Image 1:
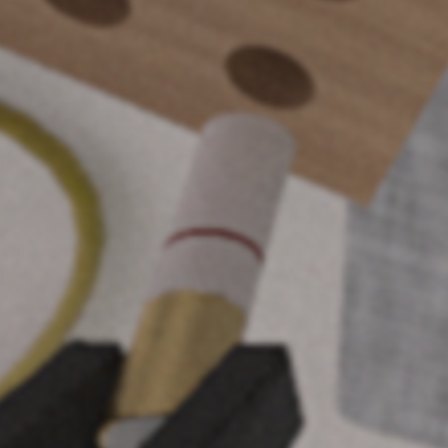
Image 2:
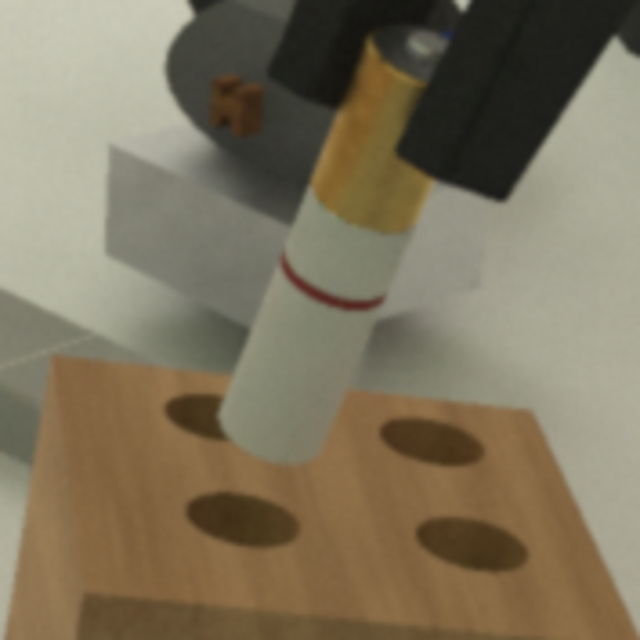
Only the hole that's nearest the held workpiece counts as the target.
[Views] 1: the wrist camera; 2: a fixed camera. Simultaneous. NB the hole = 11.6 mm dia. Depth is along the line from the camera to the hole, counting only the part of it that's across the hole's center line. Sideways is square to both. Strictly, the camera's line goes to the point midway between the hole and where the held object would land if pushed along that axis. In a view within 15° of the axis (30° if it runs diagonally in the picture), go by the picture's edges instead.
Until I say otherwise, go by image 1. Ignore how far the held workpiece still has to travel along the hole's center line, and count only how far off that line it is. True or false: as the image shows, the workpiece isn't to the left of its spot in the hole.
True
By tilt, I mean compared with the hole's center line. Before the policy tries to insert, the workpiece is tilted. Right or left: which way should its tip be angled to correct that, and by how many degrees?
Right, 12 degrees
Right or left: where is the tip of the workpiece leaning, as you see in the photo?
left
